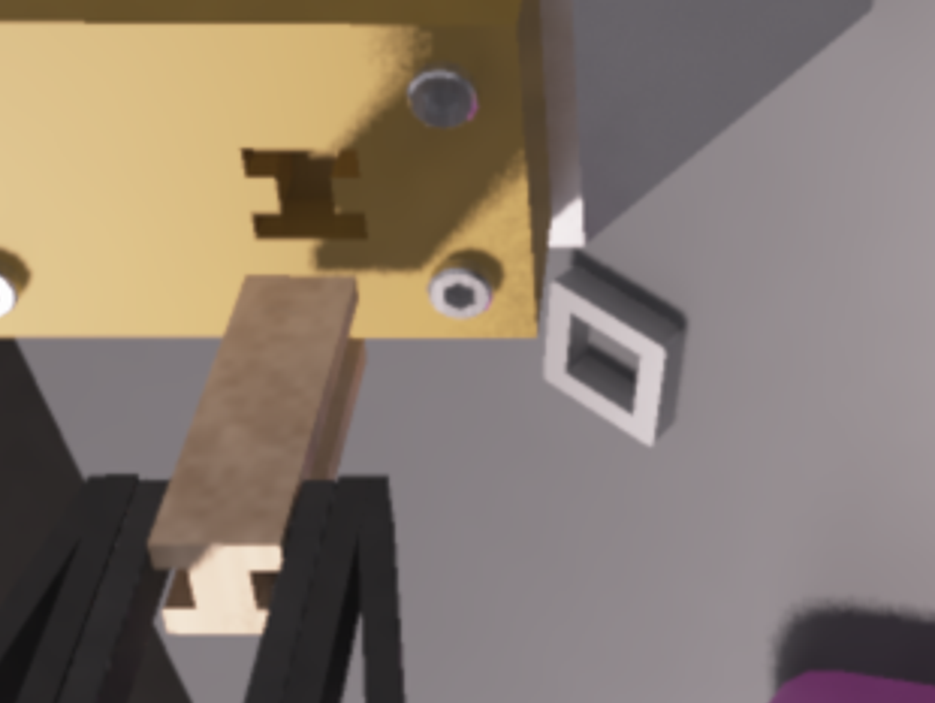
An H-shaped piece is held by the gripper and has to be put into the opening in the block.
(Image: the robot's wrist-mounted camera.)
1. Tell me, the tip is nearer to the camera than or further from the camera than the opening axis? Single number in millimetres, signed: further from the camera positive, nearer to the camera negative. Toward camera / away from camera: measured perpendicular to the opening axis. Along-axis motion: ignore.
7.0
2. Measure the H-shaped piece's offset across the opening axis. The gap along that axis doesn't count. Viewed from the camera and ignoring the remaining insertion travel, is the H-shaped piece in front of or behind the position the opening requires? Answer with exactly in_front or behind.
behind
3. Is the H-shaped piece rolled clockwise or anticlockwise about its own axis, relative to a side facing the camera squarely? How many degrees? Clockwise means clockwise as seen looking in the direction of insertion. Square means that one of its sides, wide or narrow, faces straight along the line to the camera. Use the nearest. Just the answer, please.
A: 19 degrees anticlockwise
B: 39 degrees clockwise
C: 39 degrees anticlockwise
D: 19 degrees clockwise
A
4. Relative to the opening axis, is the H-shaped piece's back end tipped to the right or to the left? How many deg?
Left, 1 degree
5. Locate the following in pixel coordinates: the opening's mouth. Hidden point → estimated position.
(305, 195)
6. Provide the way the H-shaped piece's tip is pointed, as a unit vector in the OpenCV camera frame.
[0.01, -0.54, 0.84]
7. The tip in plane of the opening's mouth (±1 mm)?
No
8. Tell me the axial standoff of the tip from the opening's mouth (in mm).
5.1 mm
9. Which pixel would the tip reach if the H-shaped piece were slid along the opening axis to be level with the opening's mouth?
(320, 273)
